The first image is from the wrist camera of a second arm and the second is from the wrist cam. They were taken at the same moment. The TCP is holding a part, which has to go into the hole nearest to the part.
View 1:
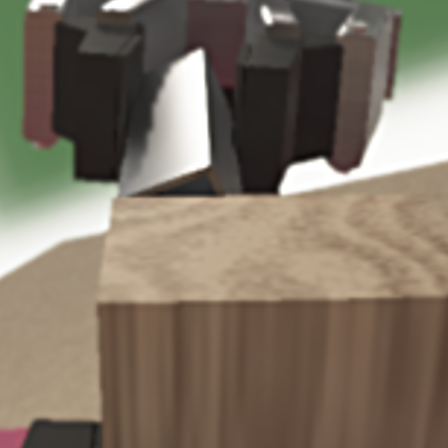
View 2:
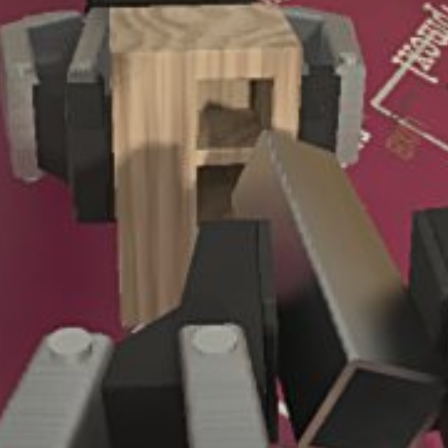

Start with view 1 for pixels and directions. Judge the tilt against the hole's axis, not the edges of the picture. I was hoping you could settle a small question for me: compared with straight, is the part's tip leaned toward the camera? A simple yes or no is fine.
No
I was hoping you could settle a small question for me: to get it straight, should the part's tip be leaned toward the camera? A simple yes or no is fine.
Yes
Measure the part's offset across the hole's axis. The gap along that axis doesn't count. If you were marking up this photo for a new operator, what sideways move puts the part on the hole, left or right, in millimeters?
Right, 4.9 mm
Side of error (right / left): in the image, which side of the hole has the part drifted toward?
Left
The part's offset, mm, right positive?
-4.9 mm
